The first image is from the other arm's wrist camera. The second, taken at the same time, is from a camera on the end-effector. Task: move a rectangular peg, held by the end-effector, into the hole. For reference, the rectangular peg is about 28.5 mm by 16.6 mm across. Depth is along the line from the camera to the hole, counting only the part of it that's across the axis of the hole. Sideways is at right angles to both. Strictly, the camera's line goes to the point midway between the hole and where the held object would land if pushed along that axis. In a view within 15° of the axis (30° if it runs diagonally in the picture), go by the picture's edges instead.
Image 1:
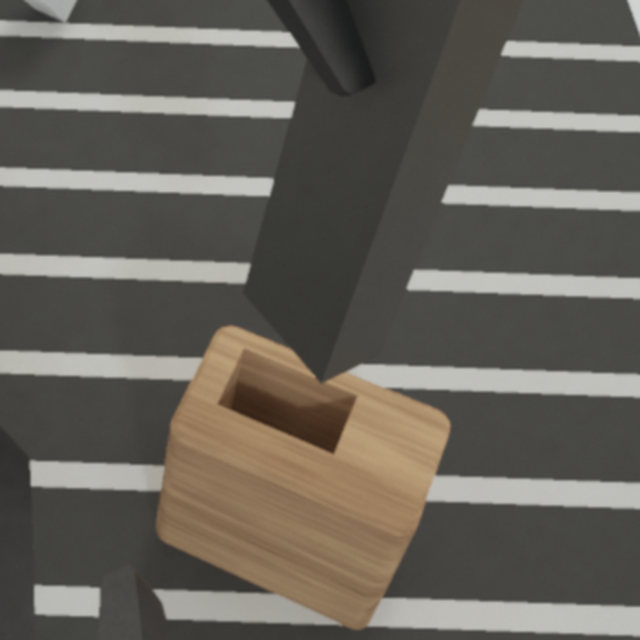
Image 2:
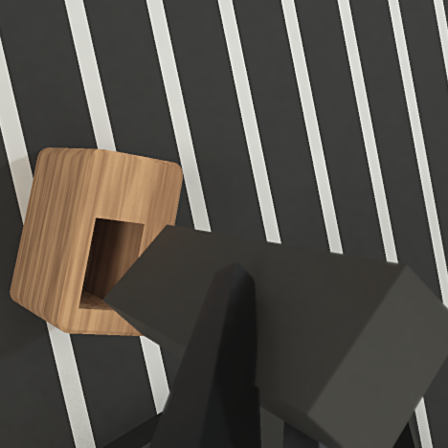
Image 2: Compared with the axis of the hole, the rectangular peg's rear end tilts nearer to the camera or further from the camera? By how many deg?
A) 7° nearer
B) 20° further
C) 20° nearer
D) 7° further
A
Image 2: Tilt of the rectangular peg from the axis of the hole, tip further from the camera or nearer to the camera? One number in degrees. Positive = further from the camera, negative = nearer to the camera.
7
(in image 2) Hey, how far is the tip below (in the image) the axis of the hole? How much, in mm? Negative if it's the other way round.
0
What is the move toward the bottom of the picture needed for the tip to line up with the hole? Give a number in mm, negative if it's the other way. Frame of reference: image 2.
0
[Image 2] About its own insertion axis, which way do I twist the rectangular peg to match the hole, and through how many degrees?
Counterclockwise, through 33 degrees.
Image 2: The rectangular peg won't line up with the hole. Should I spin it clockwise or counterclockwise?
Spin it 33° counterclockwise.
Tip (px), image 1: [310, 323]
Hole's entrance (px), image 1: [287, 399]
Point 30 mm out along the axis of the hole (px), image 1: [306, 330]
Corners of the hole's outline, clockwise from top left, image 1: [244, 347], [358, 395], [334, 454], [216, 404]
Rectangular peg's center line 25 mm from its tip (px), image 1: [335, 247]
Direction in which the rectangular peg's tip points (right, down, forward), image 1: [-0.11, 0.73, 0.68]
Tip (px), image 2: [154, 279]
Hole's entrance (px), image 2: [112, 265]
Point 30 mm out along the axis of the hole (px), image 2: [150, 278]
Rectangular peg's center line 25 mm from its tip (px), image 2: [184, 290]
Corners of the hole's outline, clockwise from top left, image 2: [95, 217], [144, 224], [128, 311], [78, 308]
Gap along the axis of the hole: 33 mm
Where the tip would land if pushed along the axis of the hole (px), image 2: [112, 264]
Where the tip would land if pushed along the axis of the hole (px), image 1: [288, 400]
